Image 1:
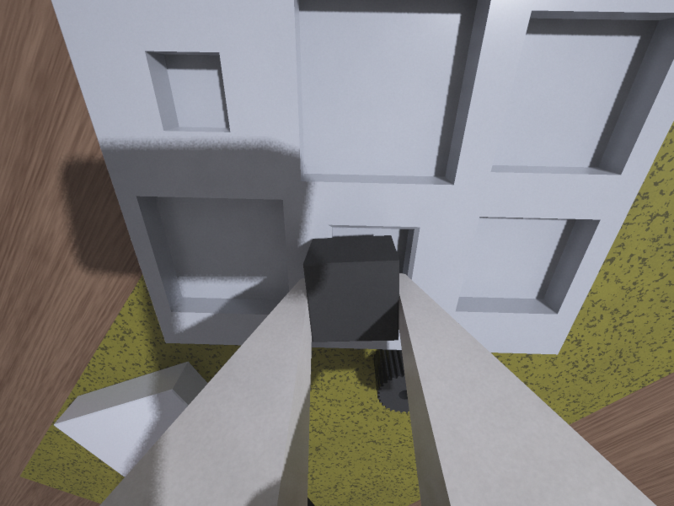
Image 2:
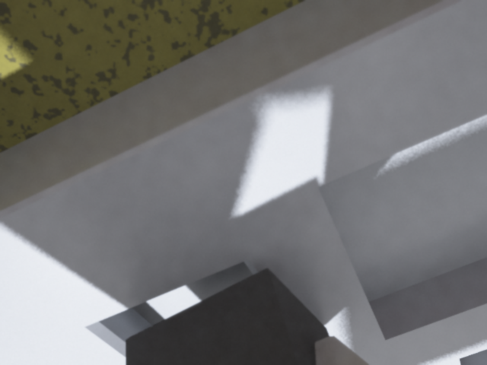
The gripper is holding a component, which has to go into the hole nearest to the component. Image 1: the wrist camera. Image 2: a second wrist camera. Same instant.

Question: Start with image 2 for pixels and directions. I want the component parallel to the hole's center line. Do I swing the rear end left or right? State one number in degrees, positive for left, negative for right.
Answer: 4
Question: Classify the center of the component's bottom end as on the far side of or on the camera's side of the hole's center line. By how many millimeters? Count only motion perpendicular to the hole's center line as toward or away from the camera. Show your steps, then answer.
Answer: Image 2: leading end at [234, 330], hole at [207, 337]
Image 1: leading end at [353, 271], hole at [370, 265]
Let g be the gap along the axis, d the offset away from image 2's camera, and s the offset to the right in image 2
s ≈ 5.2 mm
In image 2 it looks -0.6 mm out along the axis: 0.85 g + 0.53 d - 0.02 s = -0.6
In image 1 it looks 1.4 mm out along the axis: 0.52 g - 0.71 d - 0.48 s = 1.4
Solving: g = 1.9 mm, d = -4.1 mm
Answer: Camera's side, 4.1 mm
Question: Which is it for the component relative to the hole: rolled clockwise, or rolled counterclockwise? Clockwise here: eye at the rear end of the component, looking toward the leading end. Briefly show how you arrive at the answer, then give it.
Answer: Across its leading end, its midline runs from [175, 359] to [297, 300]
Matched to the hole, that would run from [171, 357] to [299, 303]
So it's rolled about 5° counterclockwise
Answer: Counterclockwise
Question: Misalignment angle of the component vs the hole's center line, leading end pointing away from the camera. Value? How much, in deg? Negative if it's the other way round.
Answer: -5
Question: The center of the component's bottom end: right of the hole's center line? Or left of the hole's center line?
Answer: Right
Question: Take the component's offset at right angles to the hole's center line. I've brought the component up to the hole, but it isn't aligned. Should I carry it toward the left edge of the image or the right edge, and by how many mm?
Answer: The left edge, 5.2 mm
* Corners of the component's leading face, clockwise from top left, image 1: [314, 239], [389, 236], [389, 301], [320, 303]
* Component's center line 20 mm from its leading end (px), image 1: [353, 300]
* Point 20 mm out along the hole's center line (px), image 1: [375, 298]
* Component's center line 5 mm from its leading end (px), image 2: [240, 357]
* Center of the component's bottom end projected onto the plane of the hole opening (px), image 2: [233, 321]
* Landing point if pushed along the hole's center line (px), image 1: [353, 269]
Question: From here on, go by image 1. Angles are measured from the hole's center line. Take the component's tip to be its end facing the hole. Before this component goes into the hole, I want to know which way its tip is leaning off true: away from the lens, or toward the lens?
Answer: Away from the lens
